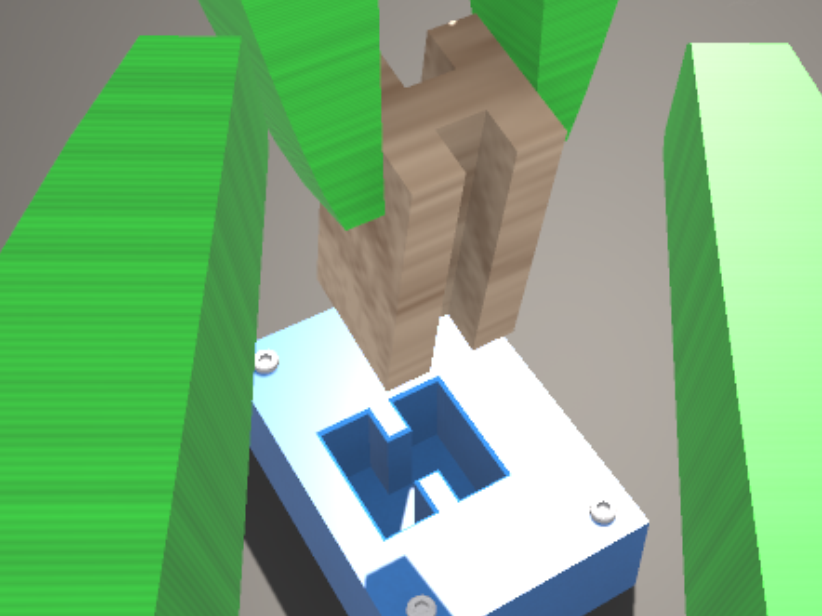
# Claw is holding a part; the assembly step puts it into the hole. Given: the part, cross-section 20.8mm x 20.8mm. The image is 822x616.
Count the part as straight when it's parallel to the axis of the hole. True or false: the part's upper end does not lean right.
false

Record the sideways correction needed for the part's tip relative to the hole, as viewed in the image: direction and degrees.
Right, 5°

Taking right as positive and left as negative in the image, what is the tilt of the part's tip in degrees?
-5°

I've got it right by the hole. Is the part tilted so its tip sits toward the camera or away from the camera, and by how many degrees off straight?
Tip away from the camera, 9°

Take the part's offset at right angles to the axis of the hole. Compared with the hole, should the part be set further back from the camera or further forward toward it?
Further back

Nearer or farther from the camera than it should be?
nearer
